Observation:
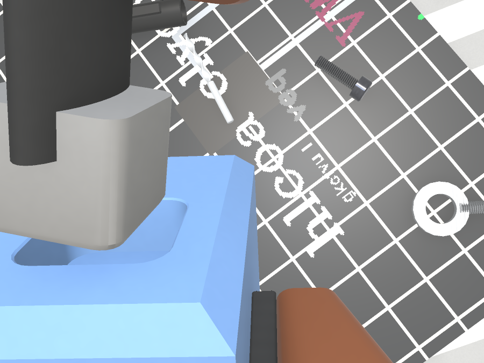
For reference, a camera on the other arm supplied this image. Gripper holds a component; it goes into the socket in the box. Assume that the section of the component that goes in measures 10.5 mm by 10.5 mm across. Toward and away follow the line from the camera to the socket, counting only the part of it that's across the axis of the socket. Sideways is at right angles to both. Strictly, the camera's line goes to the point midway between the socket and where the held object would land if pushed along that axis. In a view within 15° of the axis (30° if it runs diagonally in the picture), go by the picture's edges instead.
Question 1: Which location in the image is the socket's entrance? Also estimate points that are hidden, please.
[108, 226]

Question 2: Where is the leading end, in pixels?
[78, 209]

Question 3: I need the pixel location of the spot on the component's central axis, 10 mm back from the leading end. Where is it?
[78, 73]

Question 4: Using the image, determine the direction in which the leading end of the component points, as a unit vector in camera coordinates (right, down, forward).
[-0.13, 0.93, 0.33]

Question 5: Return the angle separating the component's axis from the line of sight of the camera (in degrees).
65 degrees

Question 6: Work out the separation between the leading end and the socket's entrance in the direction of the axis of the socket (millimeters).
3.5 mm

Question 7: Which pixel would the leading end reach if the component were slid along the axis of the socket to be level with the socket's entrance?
[85, 251]

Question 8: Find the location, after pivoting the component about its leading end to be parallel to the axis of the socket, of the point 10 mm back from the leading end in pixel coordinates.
[53, 72]

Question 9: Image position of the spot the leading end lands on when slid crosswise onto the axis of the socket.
[102, 188]

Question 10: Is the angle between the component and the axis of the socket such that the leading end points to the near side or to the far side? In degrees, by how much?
Far side, 4 degrees

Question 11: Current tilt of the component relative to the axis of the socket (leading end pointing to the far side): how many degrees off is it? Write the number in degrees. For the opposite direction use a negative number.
4

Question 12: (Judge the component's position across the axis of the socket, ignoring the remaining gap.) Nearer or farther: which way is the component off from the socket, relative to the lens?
Nearer

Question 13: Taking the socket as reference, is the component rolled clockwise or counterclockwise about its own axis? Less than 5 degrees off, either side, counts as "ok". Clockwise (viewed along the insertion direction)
Clockwise

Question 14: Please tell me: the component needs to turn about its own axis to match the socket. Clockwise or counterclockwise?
Counterclockwise

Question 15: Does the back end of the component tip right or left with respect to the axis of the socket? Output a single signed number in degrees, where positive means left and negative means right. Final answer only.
-9

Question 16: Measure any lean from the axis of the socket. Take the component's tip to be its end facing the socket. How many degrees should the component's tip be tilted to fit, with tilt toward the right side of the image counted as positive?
9°

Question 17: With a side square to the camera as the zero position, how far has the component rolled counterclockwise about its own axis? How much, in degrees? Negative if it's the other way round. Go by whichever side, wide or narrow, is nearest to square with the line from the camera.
-28

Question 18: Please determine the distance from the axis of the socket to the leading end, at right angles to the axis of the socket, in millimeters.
4.2 mm
